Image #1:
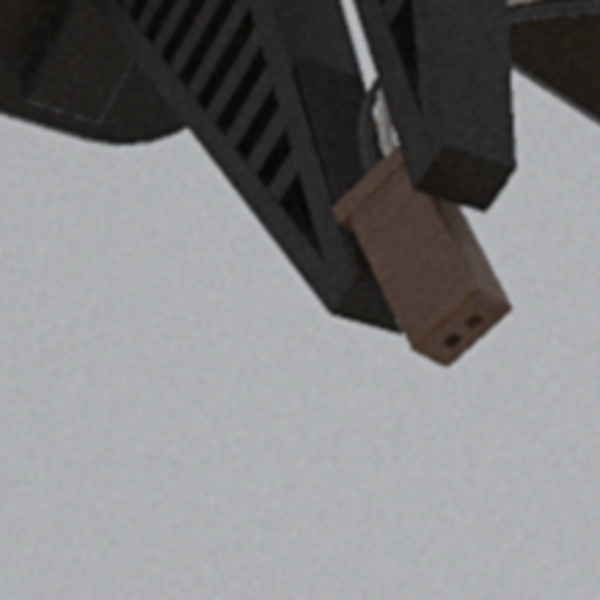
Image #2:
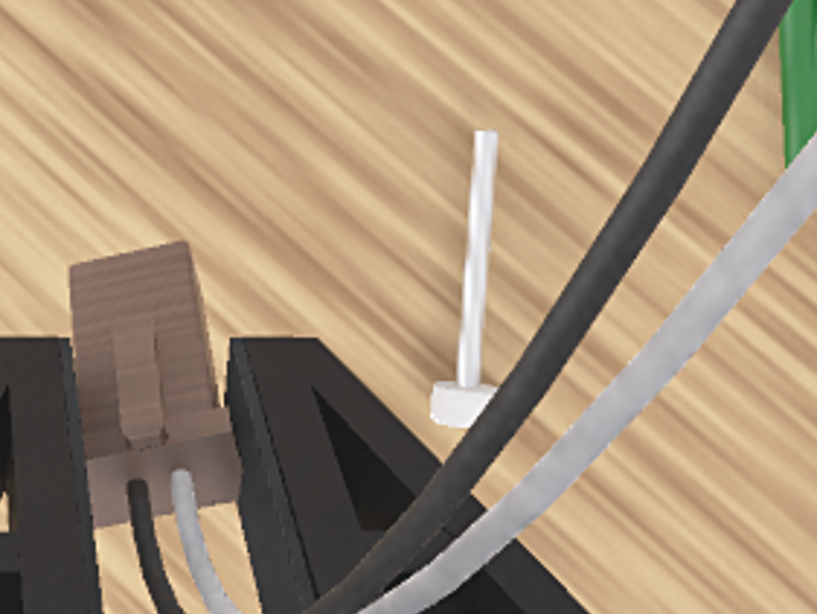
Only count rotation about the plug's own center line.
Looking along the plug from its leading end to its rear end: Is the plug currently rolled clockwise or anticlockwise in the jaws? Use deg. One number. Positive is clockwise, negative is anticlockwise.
17
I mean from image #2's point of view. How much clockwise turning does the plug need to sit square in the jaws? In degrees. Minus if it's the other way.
17
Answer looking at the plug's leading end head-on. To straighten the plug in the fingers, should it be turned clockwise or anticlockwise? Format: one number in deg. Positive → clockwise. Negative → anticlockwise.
-17
